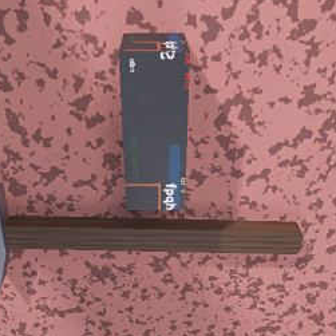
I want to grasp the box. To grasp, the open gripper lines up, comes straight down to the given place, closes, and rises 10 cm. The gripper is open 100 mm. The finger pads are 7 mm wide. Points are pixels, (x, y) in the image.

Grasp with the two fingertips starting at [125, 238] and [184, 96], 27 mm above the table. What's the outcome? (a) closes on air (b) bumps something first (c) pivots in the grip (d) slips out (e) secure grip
b
